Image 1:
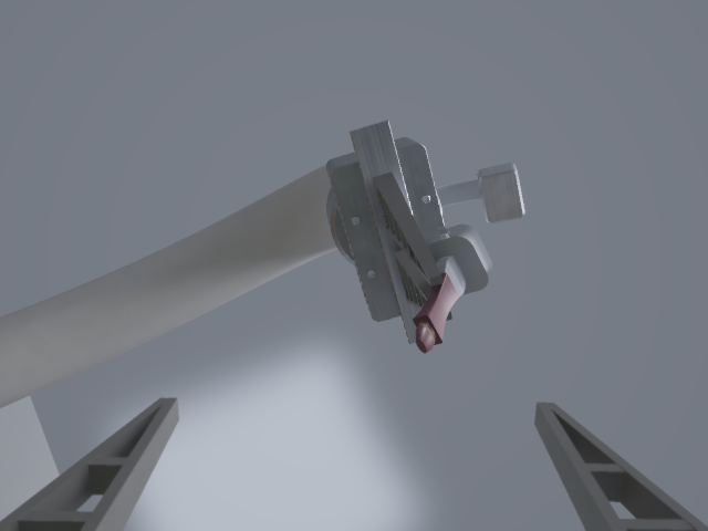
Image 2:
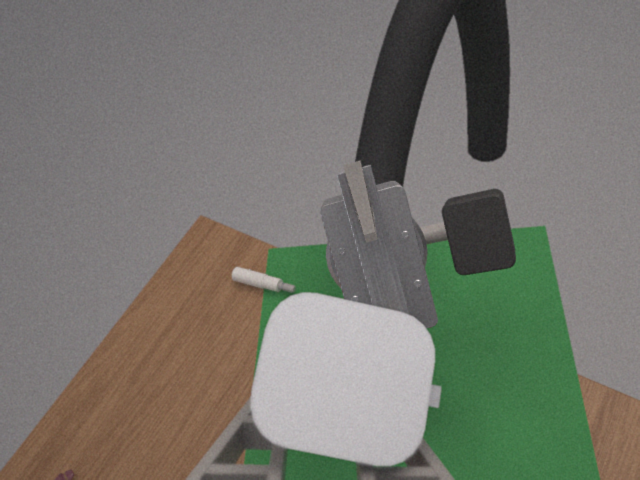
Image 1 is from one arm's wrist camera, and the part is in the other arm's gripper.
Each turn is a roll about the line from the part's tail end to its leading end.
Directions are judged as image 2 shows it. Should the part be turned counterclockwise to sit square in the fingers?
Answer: Yes

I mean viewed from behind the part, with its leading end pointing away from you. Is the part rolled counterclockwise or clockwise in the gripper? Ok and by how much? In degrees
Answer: Clockwise, 11°

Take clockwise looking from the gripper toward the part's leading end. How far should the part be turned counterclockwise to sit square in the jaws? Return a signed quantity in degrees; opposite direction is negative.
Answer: 11
